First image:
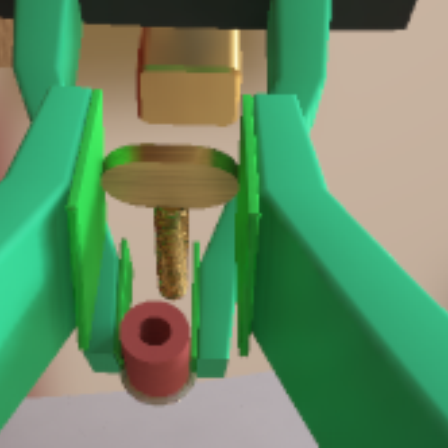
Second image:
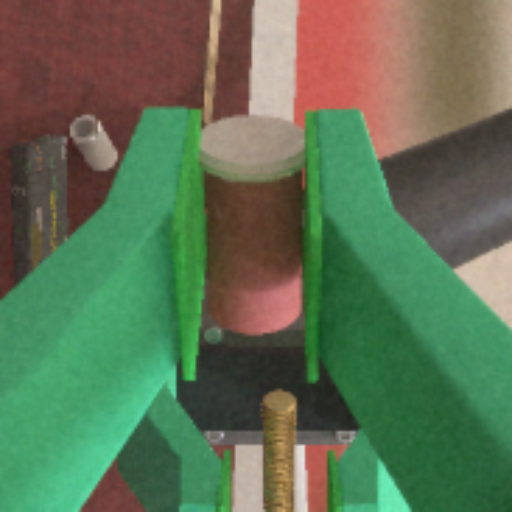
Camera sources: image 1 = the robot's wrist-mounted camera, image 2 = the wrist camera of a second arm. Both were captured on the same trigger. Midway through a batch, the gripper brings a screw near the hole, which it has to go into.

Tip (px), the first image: [172, 287]
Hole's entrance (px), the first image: [154, 331]
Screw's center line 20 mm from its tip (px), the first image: [171, 238]
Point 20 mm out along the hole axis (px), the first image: [151, 291]
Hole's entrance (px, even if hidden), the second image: [254, 306]
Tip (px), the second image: [279, 400]
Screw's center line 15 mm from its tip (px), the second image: [279, 466]
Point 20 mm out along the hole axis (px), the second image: [256, 407]
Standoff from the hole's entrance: 16.2 mm
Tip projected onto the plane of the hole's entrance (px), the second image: [279, 317]
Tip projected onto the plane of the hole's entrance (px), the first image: [173, 320]
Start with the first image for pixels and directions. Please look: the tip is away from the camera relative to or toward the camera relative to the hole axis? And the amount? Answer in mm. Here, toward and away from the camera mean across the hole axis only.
2.1 mm away
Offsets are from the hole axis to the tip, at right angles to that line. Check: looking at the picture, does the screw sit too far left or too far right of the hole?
Too far right
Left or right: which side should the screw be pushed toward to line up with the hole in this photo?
left
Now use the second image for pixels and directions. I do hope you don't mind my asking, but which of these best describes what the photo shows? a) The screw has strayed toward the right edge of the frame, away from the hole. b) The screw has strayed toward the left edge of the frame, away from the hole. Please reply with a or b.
a
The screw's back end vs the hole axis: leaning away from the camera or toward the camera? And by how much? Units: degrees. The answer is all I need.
0 degrees
